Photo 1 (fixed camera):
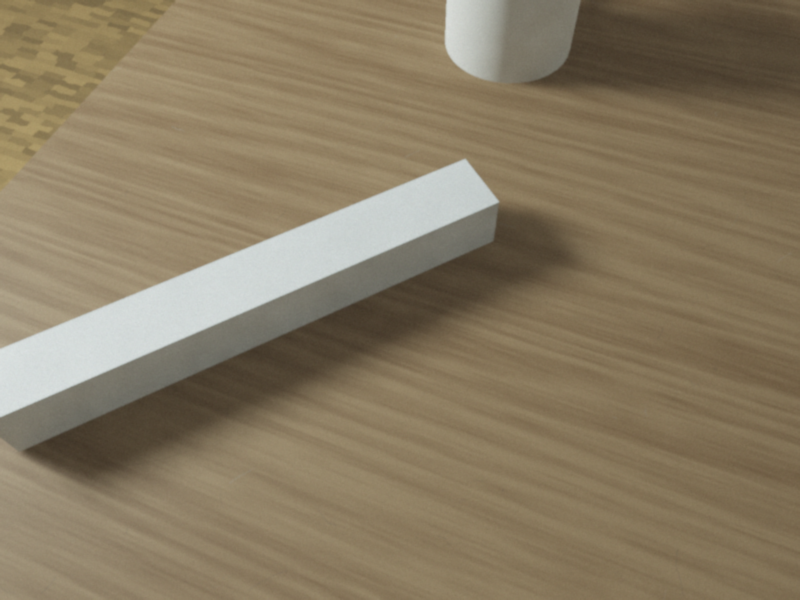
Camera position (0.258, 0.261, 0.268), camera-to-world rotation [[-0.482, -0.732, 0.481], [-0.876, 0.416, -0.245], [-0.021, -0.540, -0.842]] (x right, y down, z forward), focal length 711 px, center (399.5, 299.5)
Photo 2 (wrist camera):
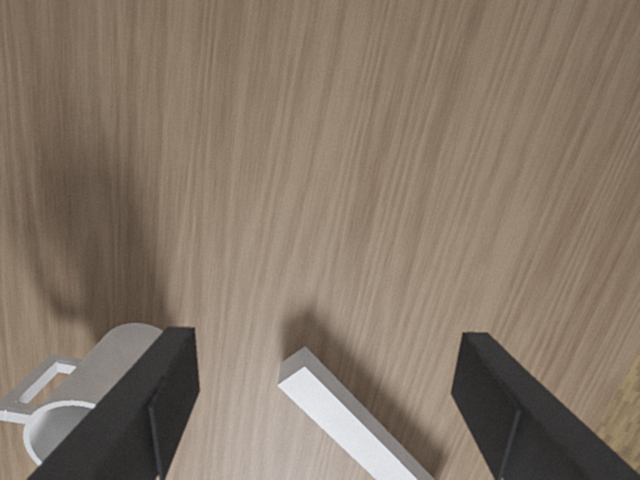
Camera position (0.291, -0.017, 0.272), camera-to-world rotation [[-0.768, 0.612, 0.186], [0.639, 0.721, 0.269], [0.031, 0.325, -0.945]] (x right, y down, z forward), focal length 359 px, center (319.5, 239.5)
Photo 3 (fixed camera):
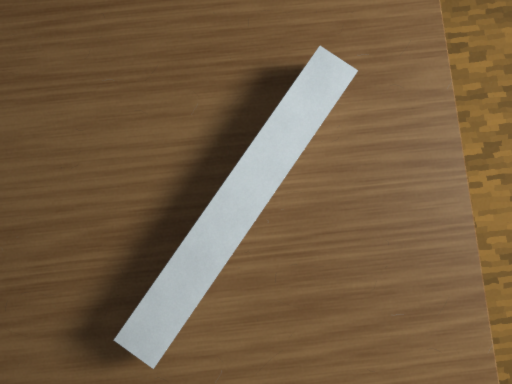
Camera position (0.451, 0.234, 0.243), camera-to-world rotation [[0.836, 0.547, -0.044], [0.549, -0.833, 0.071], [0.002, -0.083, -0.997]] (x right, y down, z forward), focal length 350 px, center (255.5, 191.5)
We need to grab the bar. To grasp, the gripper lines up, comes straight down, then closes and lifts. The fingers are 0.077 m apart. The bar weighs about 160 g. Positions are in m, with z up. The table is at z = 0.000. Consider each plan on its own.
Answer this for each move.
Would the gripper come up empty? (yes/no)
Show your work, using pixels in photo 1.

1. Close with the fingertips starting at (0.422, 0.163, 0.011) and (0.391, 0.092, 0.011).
Open fingertips: (428, 252) and (597, 236)
Their height above the table: 0.011 m
Way in: a finger hits the bar at (428, 232).
Answer: yes

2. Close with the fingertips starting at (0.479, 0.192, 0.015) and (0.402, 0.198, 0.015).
Open fingertips: (314, 185) and (379, 310)
Their height above the table: 0.015 m
Way in: clear.
The fingers overlap it by 0.013 m from their tips.
Width at the pads: 0.030 m
Once gripped, the pads press on it about 5° from head-on.
Weight: about 160 g
Center of mass: (257, 295), 0.044 m horizontally from the middle of where it's gripped
The pads can hold that.
Answer: no

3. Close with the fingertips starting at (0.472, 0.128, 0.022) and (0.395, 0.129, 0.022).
Open fingertips: (438, 135) and (527, 247)
Their height above the table: 0.022 m
Way in: clear.
The fingers overlap it by 0.006 m from their tips.
Width at the pads: 0.028 m
Once gripped, the pads press on it head-on.
Weight: about 160 g
Center of mass: (257, 295), 0.106 m horizontally from the middle of where it's gripped
The pads can hold that.
Answer: no
